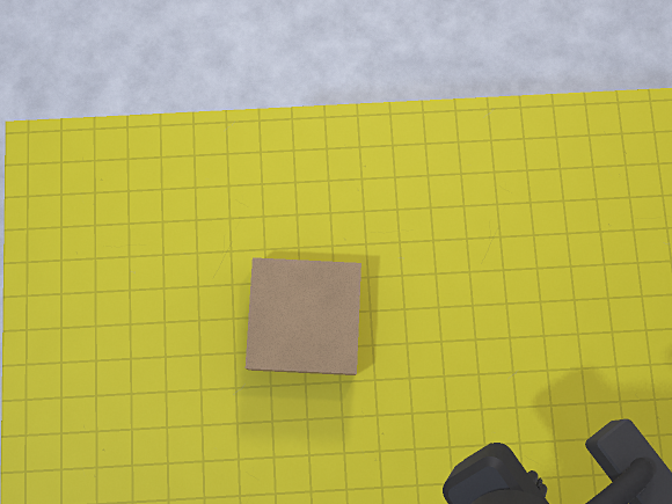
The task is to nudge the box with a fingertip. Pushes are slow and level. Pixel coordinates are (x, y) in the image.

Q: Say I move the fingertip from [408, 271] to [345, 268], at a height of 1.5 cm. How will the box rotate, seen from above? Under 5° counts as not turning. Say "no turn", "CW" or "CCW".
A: CCW
